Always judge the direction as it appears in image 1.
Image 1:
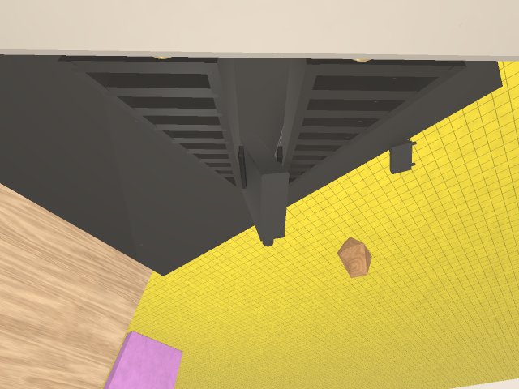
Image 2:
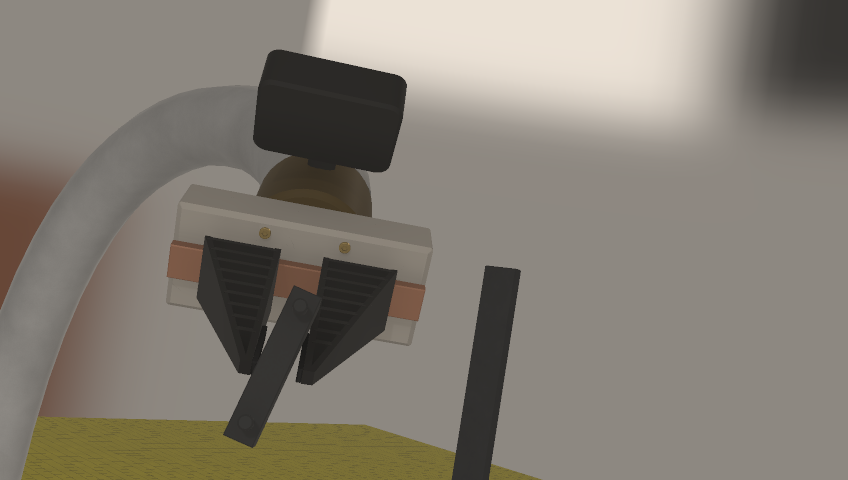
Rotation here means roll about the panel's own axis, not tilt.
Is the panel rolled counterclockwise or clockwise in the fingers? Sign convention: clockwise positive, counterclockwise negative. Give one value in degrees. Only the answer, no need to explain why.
-14
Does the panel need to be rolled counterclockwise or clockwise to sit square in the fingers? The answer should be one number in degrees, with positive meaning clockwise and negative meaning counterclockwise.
14
